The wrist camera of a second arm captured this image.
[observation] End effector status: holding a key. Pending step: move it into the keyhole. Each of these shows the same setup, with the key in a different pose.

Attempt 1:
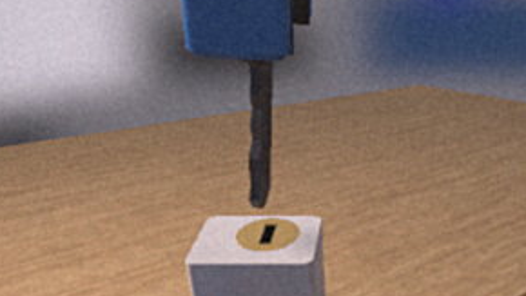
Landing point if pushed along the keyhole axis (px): (262, 233)

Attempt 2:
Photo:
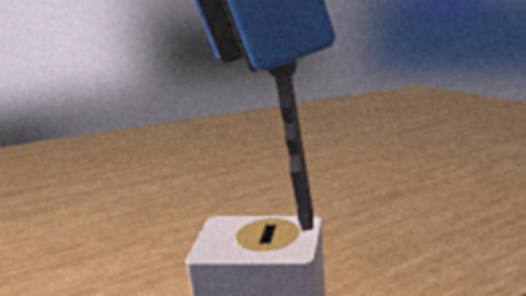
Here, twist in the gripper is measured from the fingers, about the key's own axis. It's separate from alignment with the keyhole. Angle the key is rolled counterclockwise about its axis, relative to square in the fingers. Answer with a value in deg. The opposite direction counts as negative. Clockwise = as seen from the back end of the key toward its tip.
-29
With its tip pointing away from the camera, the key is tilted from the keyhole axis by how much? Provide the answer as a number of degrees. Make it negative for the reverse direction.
-21
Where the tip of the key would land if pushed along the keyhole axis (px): (309, 246)

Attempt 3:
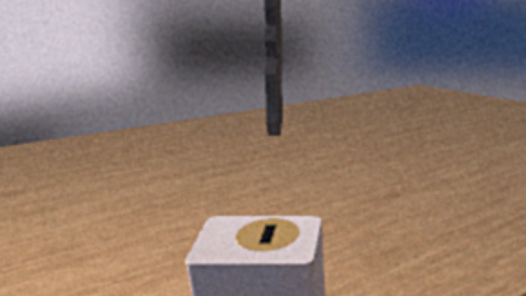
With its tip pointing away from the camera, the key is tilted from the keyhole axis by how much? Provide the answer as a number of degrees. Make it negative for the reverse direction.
-19
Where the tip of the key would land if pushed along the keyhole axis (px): (281, 225)

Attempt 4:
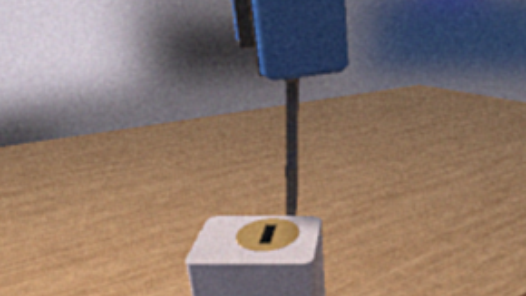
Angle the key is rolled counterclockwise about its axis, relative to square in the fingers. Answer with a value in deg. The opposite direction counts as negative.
-19
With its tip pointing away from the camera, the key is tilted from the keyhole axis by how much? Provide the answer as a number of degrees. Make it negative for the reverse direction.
-3
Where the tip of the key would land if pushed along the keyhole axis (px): (291, 214)

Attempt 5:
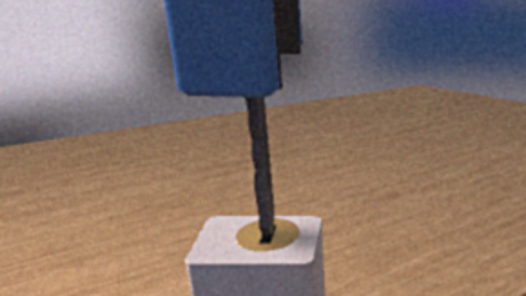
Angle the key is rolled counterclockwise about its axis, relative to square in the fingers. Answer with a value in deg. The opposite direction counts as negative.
0
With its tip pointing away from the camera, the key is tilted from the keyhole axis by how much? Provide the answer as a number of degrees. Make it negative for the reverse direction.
0
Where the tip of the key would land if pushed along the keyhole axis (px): (268, 234)

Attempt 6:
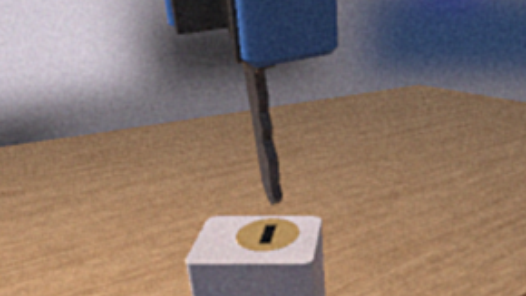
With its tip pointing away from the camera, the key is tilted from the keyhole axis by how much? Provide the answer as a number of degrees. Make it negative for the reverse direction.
8
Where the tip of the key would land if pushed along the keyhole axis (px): (277, 232)

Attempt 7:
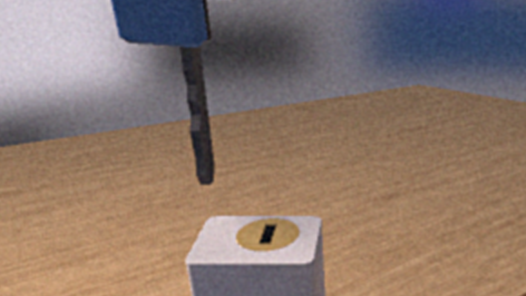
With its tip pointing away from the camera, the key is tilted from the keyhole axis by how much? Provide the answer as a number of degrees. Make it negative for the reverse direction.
-15
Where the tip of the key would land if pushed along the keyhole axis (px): (210, 210)

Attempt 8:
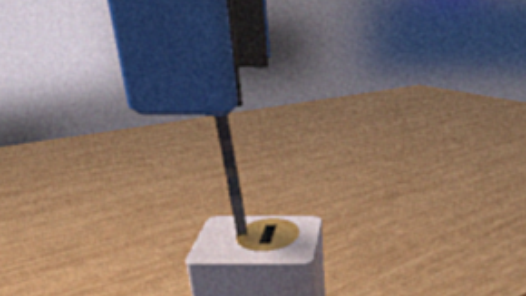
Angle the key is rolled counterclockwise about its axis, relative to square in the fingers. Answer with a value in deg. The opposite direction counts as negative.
15
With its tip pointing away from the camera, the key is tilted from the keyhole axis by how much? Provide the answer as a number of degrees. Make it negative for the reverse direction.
10
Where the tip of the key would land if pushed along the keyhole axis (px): (242, 233)
